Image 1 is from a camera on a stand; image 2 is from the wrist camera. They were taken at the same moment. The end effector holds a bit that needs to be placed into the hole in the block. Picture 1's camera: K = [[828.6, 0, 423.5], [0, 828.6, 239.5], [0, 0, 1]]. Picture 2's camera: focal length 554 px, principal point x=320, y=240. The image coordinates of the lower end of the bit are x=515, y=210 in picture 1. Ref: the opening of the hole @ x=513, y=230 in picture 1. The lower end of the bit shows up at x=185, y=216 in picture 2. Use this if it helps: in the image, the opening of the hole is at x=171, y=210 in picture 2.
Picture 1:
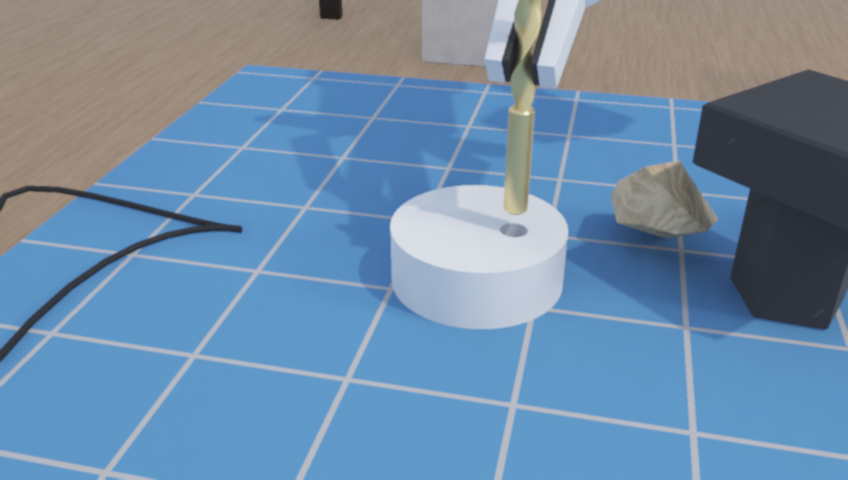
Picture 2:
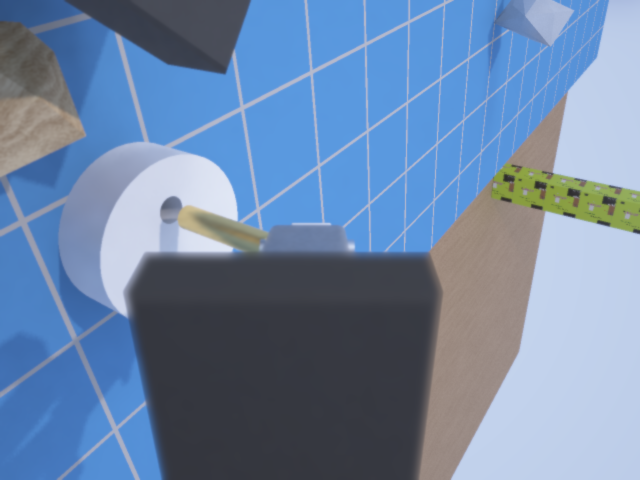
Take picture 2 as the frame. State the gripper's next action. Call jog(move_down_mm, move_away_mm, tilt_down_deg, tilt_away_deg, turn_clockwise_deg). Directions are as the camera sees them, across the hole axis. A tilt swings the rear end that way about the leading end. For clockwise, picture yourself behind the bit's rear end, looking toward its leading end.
jog(-0.3, 0.4, 0, 0, 0)
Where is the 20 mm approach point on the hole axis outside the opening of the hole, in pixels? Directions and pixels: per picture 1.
x=517, y=174
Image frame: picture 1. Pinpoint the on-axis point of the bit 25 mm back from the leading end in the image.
x=519, y=138
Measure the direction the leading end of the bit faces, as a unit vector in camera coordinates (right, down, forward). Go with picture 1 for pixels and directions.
[0.00, 0.86, 0.51]
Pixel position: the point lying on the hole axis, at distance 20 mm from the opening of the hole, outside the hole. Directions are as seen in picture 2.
x=216, y=226
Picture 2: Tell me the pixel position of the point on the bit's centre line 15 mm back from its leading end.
x=220, y=229
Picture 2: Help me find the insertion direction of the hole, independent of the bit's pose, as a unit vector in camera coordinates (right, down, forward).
[-0.82, -0.28, 0.50]
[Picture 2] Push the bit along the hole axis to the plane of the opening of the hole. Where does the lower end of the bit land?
x=170, y=210
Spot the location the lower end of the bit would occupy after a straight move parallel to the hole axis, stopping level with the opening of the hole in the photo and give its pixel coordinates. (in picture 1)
x=514, y=229
